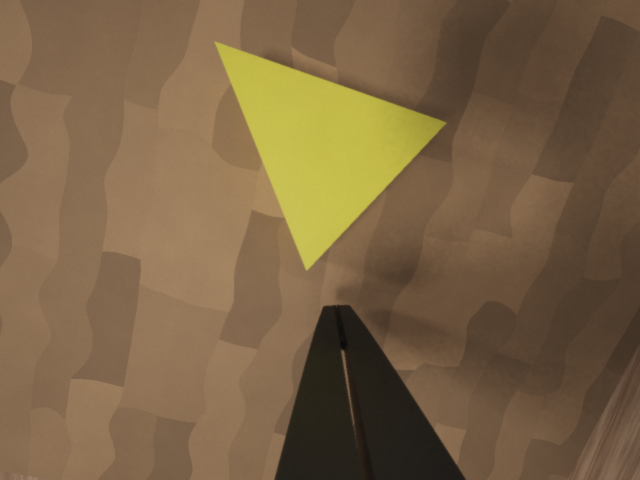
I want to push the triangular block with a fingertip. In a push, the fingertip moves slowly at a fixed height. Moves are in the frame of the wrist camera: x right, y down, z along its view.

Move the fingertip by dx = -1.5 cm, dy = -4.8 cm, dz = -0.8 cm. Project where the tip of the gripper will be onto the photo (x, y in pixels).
(300, 195)

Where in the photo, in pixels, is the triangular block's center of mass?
(323, 157)

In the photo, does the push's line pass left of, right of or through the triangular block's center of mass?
Left of it

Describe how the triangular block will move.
It slides, and turns clockwise by about 30° (seen from above).

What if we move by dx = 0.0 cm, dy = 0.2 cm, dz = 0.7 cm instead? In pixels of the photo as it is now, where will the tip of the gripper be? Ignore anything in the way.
(335, 308)

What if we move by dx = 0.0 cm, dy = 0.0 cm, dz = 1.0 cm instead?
(334, 302)
